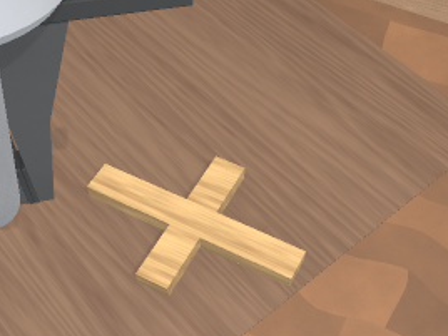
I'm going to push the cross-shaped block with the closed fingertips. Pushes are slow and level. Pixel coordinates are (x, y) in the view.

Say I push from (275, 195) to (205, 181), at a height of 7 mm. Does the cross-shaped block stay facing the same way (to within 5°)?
No
